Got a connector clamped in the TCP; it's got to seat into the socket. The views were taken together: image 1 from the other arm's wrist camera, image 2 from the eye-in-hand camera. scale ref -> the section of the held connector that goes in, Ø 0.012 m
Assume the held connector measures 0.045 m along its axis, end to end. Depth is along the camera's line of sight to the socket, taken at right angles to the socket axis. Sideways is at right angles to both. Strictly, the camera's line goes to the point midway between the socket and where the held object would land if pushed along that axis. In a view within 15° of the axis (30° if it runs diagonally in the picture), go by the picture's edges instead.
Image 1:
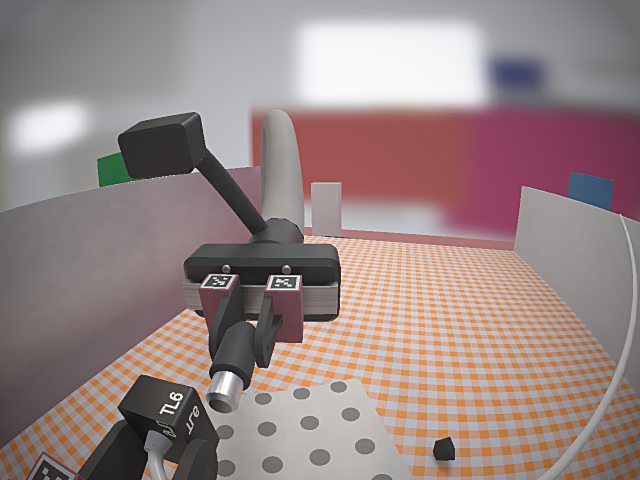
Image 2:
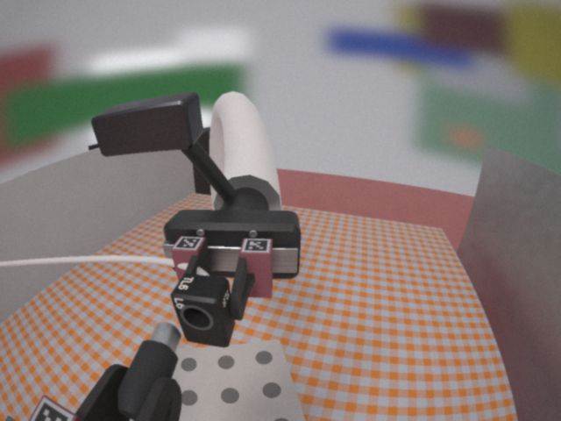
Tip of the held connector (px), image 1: (220, 406)
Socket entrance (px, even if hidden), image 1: (179, 401)
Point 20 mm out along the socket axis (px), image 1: (200, 363)
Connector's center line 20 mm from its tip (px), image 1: (232, 367)
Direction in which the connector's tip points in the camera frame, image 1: [0.01, 0.33, -0.94]
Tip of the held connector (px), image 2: (170, 328)
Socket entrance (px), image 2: (196, 318)
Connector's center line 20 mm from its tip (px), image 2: (154, 364)
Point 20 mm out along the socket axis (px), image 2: (180, 353)
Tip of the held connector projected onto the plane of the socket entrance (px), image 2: (174, 321)
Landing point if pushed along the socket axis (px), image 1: (215, 417)

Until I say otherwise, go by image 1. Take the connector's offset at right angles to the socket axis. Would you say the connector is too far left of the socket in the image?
No

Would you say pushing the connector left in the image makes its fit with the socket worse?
No

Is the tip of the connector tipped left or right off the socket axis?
Right

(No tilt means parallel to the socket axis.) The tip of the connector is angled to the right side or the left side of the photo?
It is angled to the right side.

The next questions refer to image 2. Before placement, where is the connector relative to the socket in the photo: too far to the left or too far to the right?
It's too far to the left.

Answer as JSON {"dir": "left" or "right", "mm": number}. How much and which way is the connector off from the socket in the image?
{"dir": "left", "mm": 8.1}
